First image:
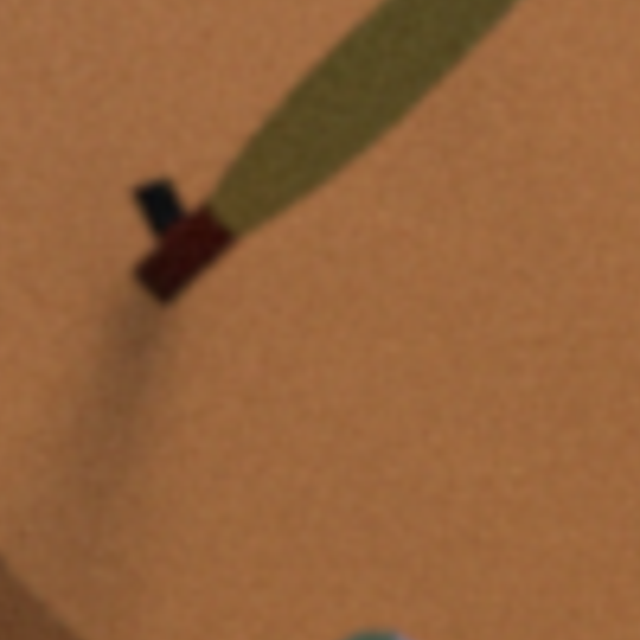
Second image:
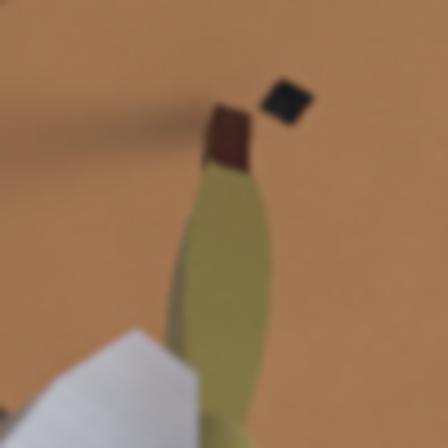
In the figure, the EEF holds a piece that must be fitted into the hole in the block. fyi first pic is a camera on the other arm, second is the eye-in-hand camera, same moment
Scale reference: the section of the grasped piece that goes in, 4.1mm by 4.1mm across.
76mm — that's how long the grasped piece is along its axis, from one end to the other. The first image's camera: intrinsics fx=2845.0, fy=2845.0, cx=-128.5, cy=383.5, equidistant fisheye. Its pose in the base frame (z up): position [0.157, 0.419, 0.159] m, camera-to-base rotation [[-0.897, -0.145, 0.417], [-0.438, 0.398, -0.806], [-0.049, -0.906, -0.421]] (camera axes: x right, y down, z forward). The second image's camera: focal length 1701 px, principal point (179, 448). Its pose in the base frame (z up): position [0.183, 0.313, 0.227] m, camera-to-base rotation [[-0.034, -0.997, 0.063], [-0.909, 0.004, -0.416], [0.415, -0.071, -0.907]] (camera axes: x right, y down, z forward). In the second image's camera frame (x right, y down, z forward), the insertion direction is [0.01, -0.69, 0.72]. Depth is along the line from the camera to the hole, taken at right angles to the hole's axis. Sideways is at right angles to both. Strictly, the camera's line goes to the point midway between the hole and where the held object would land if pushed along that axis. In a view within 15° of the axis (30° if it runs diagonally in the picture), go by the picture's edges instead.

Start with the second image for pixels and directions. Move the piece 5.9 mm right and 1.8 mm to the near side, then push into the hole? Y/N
No. Swing the piece's rear end 9° to the far side, pivoting on its tip. Turn it 16° clockwise, as seen from its rear end. Then make that move, and push it straight in.
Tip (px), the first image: (161, 277)
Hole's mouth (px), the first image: (161, 208)
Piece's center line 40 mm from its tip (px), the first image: (436, 18)
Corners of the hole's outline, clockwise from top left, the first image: (126, 188), (168, 172), (195, 227), (153, 244)
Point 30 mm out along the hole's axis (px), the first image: (415, 48)
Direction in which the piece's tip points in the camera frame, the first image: [-0.35, 0.38, 0.86]
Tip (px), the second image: (228, 124)
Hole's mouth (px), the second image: (286, 102)
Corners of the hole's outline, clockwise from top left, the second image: (280, 74), (319, 96), (292, 129), (254, 108)
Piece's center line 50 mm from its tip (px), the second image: (212, 396)
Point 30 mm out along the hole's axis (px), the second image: (299, 292)
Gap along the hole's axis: 0.7 mm
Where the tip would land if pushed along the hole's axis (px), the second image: (228, 120)
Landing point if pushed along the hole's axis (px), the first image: (155, 280)
